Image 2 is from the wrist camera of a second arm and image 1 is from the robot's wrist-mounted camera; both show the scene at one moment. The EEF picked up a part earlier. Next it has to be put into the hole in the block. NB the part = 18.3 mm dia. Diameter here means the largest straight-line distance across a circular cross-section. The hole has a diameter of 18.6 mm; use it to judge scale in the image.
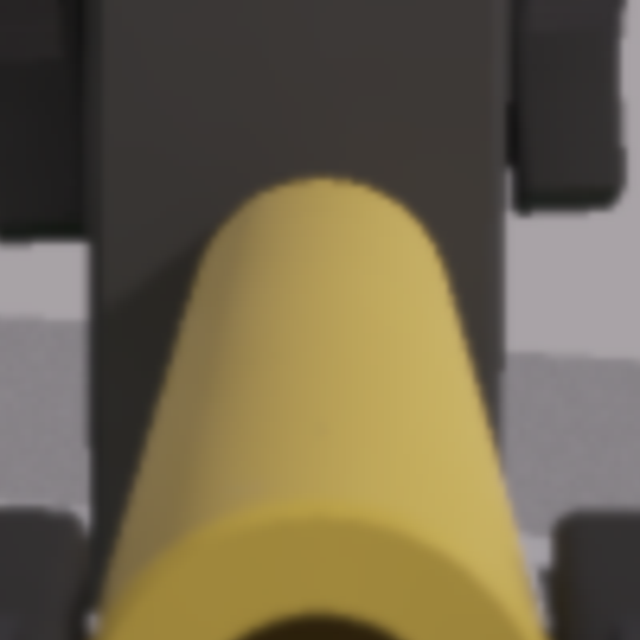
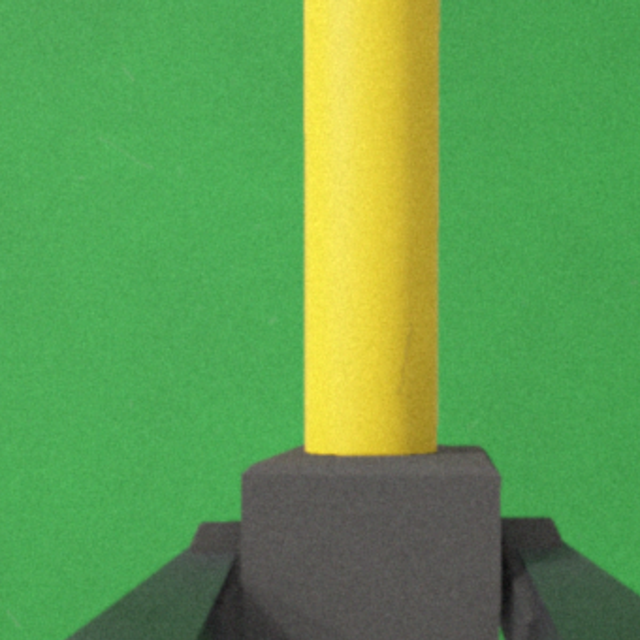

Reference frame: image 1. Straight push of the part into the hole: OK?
Yes. It's lined up and straight, so slide it straight in.
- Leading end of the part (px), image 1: (321, 306)
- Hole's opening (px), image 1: (321, 306)
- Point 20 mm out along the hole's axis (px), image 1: (320, 341)
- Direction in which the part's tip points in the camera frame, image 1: [-0.05, -0.12, 0.99]
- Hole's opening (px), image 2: (371, 451)
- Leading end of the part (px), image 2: (371, 450)
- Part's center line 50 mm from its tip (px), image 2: (372, 86)
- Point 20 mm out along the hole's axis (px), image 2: (371, 307)
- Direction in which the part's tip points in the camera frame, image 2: [0.00, 1.00, 0.06]
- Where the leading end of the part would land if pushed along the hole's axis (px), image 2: (371, 451)
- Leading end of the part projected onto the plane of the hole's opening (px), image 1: (321, 306)
